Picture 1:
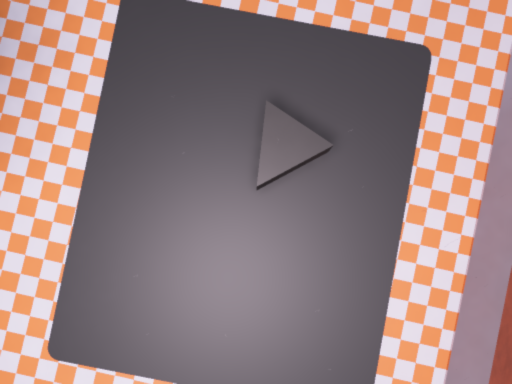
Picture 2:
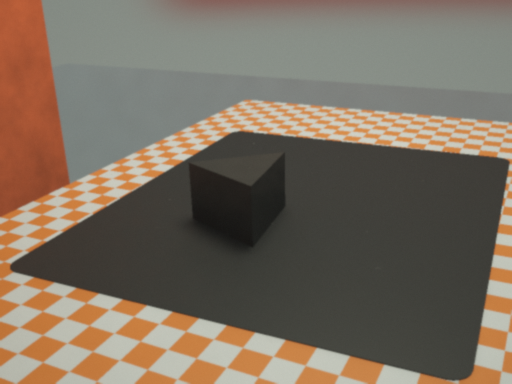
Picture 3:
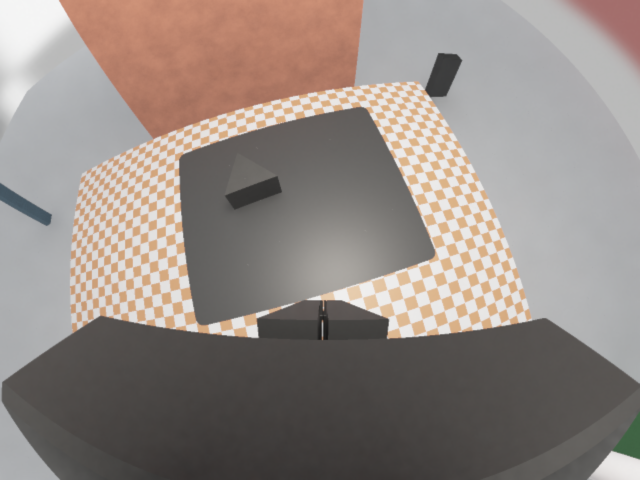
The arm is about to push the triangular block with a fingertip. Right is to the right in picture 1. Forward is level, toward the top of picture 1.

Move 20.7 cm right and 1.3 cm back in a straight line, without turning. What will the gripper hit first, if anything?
Nothing
